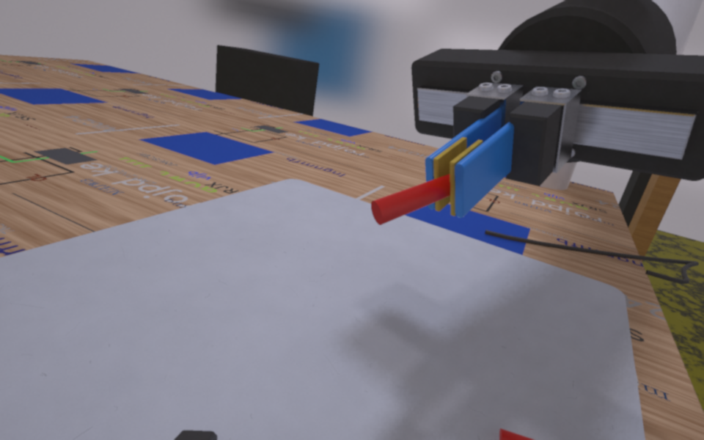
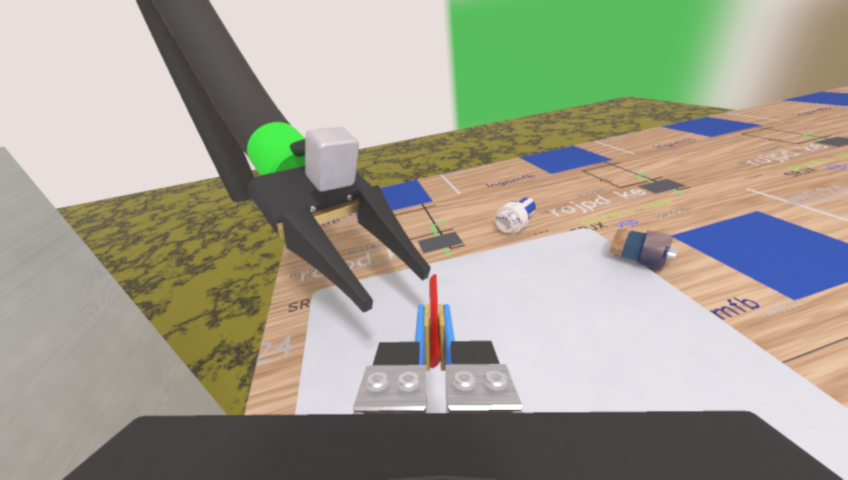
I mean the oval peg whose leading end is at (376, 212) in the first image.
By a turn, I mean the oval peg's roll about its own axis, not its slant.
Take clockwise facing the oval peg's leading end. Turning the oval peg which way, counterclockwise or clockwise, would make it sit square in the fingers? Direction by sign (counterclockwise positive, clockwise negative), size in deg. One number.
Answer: -28

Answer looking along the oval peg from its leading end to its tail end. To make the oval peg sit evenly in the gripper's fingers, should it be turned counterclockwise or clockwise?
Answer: clockwise

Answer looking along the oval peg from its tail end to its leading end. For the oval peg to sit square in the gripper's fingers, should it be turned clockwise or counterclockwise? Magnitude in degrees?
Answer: counterclockwise, 28 deg

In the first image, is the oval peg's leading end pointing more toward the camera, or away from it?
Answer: toward
